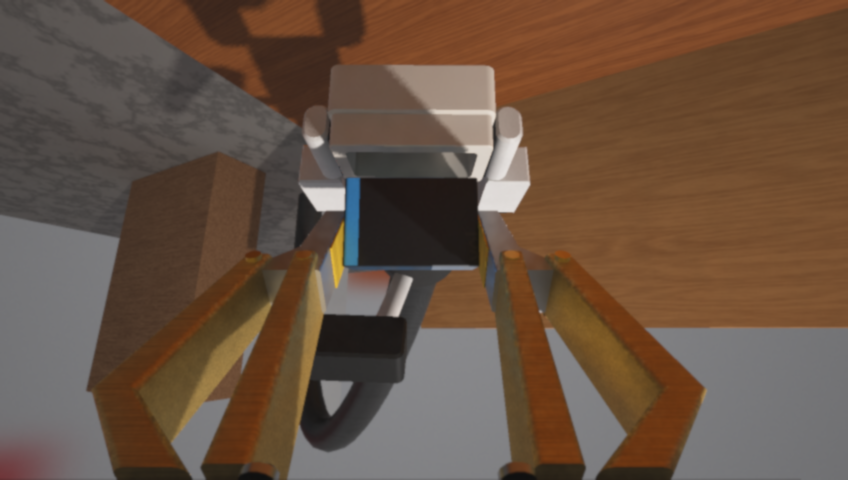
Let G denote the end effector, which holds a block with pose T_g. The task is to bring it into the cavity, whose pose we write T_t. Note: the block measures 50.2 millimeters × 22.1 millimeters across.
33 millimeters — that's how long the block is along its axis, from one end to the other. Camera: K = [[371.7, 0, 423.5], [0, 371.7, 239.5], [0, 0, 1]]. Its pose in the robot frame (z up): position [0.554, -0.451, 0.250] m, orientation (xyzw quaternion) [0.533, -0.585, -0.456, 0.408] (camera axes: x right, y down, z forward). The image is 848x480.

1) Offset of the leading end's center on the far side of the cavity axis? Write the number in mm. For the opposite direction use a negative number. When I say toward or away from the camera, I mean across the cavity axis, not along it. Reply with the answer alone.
0
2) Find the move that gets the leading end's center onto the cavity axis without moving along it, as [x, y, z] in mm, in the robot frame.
[-0.2, 0.1, 0.0]
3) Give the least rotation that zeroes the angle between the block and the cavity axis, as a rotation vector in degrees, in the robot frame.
[0, 6, 0]
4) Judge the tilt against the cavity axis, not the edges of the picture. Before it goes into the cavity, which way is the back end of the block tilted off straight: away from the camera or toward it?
The back end is tilted 6° away from the camera.
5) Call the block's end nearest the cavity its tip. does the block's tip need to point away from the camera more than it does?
yes
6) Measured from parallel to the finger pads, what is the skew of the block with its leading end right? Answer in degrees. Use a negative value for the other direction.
0
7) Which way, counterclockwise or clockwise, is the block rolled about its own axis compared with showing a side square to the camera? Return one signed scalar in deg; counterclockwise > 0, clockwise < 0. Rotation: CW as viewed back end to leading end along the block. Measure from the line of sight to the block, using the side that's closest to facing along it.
2
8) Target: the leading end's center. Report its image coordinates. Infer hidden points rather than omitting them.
[412, 185]
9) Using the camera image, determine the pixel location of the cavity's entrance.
[412, 165]
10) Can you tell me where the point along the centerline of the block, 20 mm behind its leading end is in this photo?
[412, 234]
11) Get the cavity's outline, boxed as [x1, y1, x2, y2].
[344, 151, 478, 177]
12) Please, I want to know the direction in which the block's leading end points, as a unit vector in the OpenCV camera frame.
[0.00, -0.99, 0.14]
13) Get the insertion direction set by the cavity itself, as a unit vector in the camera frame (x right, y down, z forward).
[0.01, -0.97, 0.24]
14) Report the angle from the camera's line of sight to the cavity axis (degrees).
65
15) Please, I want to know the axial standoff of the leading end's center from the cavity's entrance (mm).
9
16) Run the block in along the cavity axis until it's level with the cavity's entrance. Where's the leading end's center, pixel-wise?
[412, 165]
